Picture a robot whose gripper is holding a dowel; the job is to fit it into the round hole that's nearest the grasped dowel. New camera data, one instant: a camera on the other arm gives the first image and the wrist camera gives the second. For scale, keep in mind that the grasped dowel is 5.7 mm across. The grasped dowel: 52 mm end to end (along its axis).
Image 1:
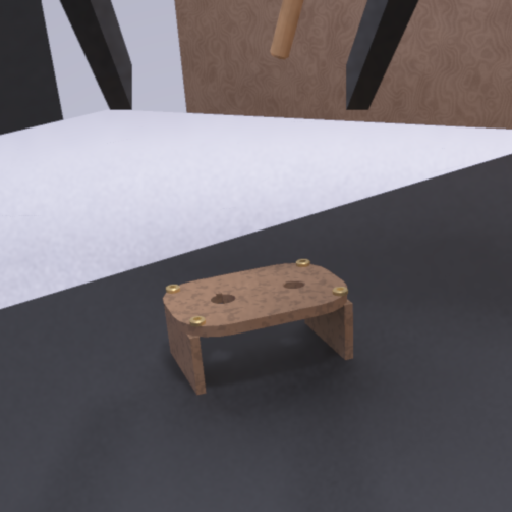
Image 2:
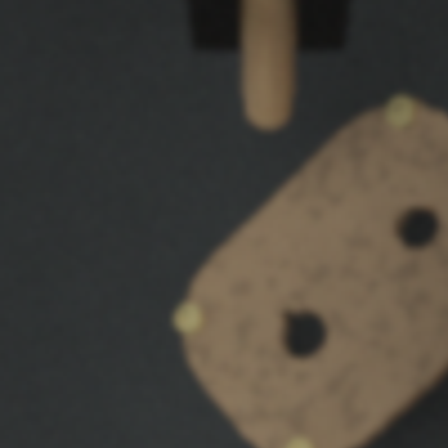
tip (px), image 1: [278, 57]
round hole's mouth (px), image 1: [294, 284]
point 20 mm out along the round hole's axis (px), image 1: [291, 226]
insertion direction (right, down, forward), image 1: [0.08, 0.87, 0.48]
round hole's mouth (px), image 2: [417, 226]
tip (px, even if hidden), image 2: [268, 107]
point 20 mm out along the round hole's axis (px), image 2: [383, 193]
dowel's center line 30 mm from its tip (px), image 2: [268, 10]
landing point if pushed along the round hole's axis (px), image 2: [416, 247]
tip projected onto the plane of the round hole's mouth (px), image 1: [290, 288]
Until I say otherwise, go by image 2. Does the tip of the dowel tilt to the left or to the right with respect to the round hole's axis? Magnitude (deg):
left, 20°
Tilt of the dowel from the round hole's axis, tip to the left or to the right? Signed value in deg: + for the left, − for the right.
20
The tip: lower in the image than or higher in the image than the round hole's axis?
lower
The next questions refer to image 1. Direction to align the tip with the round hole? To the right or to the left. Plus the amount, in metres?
right, 0.0012 m
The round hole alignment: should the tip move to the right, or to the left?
right
